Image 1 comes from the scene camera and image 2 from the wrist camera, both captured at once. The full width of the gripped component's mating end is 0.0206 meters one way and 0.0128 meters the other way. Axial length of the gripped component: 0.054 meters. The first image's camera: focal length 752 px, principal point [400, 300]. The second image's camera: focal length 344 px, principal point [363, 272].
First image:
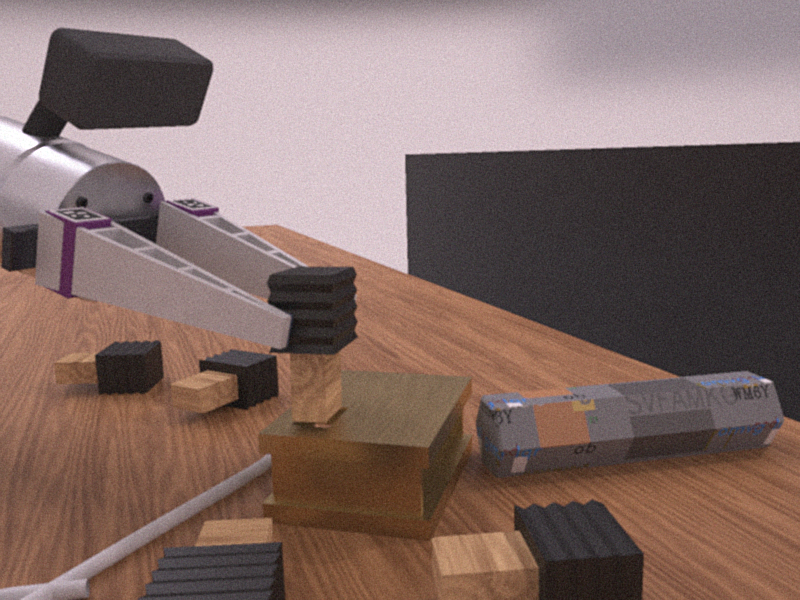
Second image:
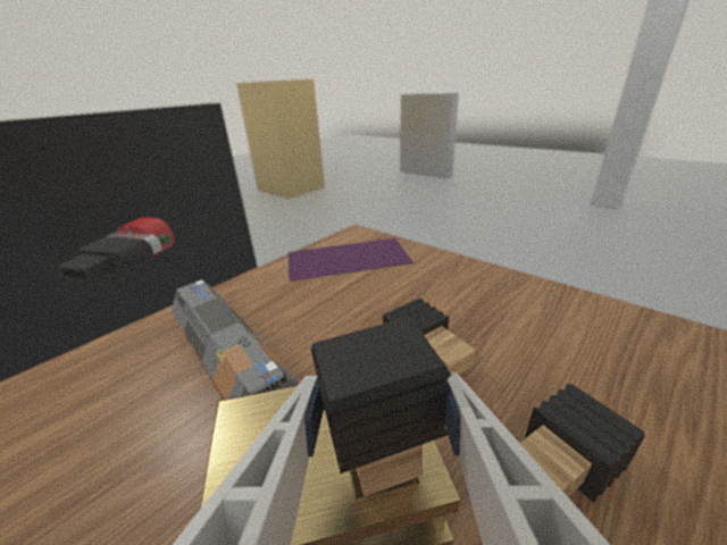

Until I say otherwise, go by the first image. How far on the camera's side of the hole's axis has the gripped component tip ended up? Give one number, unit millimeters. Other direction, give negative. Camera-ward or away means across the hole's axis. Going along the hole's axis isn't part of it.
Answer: 1.5
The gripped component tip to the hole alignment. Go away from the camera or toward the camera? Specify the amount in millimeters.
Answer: away, 1.5 mm
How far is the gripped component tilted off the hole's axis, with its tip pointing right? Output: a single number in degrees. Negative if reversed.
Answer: -1
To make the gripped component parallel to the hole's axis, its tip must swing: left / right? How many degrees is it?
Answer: right, 1°
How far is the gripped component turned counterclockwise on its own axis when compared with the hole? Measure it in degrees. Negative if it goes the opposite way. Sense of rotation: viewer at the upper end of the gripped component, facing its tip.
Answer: 4
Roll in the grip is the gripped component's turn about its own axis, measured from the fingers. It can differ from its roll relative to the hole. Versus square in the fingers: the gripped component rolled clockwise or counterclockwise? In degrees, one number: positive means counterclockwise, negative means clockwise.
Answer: 18
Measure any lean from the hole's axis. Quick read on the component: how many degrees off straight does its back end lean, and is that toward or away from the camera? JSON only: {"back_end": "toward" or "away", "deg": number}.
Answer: {"back_end": "away", "deg": 3}
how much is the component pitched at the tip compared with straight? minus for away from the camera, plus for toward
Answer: +3°
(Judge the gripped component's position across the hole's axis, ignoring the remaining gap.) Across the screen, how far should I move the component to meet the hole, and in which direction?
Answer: 1.3 mm to the right
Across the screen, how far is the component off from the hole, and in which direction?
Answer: 1.3 mm to the left
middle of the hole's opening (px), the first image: [321, 415]
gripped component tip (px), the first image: [317, 414]
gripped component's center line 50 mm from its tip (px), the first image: [313, 280]
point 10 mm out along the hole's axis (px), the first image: [319, 390]
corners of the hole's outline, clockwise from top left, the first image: [293, 424], [315, 405], [347, 407], [327, 426]
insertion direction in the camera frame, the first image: [0.02, 0.98, 0.19]
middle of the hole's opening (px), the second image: [382, 470]
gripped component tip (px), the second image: [387, 468]
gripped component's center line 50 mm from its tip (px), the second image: [376, 362]
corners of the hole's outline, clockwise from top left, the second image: [349, 460], [404, 446], [417, 481], [356, 497]
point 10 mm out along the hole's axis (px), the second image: [381, 452]
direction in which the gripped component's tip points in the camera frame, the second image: [0.10, 0.86, 0.50]
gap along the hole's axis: 1.3 mm
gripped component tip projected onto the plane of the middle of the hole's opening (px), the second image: [387, 470]
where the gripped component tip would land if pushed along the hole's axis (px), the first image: [317, 417]
